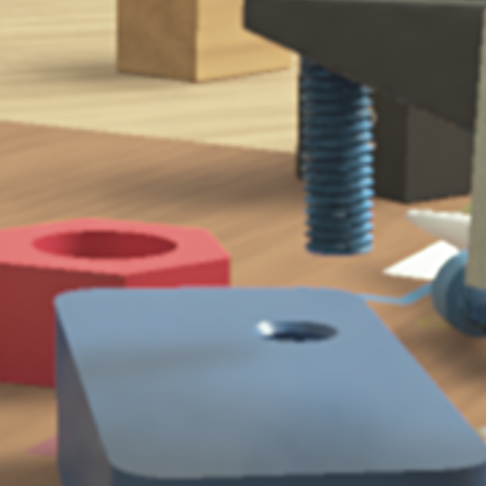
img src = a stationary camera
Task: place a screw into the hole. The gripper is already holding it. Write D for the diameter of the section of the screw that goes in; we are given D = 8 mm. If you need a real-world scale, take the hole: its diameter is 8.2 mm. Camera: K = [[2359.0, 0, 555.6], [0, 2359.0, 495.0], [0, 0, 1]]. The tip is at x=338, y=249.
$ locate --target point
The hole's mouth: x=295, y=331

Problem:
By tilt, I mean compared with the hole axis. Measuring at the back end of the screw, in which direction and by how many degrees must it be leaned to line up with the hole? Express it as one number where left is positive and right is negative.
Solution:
-3°
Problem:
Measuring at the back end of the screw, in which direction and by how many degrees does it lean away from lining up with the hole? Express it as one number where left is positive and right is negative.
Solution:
+3°
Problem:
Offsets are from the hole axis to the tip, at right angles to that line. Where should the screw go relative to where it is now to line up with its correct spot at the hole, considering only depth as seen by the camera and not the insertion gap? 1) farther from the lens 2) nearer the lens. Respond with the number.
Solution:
1
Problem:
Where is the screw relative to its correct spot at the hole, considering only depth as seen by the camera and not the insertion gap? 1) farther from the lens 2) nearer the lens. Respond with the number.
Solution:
2
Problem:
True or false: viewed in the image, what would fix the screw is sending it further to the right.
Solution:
False
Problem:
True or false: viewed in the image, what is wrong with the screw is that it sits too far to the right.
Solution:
True
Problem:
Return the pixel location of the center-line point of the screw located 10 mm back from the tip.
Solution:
x=337, y=162
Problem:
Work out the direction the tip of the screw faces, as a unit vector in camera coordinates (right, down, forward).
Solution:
[-0.01, 0.95, 0.31]
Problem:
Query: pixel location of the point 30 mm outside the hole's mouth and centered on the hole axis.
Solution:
x=300, y=72
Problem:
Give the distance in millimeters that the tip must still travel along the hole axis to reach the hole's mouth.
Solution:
11.0 mm
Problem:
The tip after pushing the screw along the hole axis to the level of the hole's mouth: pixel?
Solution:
x=336, y=344
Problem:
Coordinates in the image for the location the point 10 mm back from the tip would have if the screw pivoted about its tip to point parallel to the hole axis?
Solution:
x=341, y=162
